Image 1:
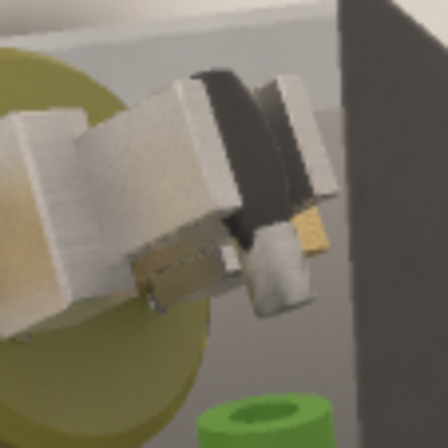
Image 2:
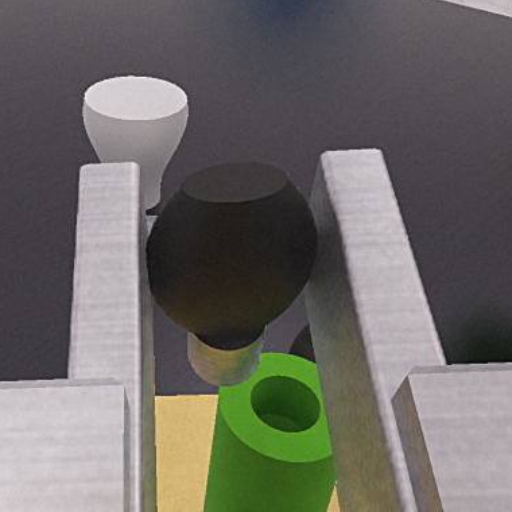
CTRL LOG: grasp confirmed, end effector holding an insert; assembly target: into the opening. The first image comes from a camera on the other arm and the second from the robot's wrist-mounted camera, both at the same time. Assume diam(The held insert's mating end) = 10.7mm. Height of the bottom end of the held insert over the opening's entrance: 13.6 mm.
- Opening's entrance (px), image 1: (263, 412)
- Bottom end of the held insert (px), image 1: (287, 309)
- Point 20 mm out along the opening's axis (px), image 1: (249, 286)
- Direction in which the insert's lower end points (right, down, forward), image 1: [0.32, 0.90, -0.30]
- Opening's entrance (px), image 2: (285, 402)
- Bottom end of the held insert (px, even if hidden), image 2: (223, 352)
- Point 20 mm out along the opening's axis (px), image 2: (304, 311)
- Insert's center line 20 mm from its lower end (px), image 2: (228, 286)
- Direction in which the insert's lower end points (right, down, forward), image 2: [0.07, 0.61, 0.79]
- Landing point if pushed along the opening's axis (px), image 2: (215, 412)
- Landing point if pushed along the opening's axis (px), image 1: (296, 391)
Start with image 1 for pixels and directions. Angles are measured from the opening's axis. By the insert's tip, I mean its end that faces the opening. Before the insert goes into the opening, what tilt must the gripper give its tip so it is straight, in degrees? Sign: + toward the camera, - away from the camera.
-17°
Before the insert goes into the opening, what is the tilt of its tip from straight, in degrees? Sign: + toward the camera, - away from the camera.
+17°
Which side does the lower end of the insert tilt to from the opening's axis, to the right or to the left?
Right
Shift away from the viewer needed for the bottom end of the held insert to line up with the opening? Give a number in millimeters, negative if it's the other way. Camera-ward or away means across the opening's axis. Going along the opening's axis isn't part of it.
-10.2
